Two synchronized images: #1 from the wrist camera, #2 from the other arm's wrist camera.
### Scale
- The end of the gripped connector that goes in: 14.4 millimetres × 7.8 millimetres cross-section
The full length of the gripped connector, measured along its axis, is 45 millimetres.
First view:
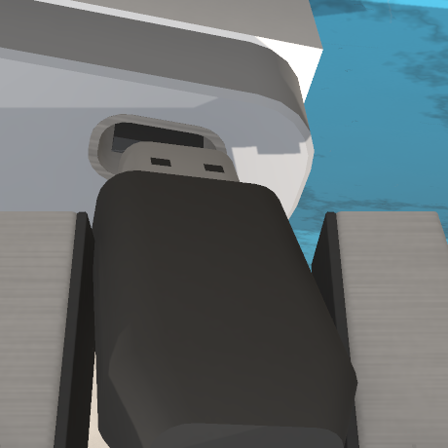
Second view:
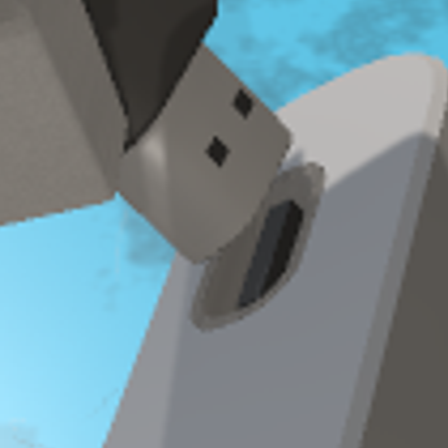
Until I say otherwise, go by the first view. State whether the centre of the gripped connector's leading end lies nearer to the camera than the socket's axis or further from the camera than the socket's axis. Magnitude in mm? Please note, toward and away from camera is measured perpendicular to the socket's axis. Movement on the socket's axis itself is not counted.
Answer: 0.5 mm further
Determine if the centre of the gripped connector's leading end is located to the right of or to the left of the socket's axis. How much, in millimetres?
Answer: 2.4 mm right
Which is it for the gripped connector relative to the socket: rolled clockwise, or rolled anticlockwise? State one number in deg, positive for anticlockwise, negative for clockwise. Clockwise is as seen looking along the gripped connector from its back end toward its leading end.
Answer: 0
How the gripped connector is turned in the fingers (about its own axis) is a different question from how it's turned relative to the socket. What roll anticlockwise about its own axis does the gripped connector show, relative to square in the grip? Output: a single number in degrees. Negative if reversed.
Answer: -12
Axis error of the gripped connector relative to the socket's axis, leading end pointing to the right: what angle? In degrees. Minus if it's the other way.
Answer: -7
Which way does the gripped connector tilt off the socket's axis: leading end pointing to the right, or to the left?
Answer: Left
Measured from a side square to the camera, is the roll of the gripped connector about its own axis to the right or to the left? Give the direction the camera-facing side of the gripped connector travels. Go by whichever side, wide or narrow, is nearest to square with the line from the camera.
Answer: Right
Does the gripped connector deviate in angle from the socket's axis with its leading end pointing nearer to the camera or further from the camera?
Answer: Further
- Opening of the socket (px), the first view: (157, 155)
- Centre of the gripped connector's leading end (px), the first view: (175, 172)
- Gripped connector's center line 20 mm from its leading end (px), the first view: (198, 268)
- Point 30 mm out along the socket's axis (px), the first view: (148, 341)
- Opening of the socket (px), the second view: (258, 244)
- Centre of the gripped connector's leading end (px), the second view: (243, 198)
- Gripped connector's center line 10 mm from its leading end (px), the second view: (152, 109)
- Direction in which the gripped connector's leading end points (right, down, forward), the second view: [0.71, 0.63, 0.31]
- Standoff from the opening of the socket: 2.9 mm
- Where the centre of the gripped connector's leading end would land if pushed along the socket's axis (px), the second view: (265, 223)
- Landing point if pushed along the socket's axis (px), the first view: (176, 158)
